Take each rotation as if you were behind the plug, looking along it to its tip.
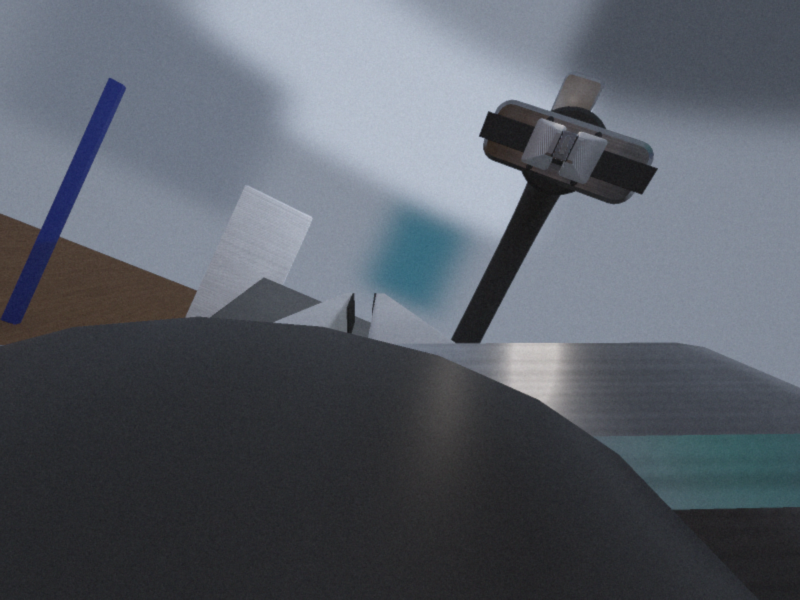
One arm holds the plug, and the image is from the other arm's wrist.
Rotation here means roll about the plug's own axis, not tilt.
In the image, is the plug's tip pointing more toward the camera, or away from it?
toward
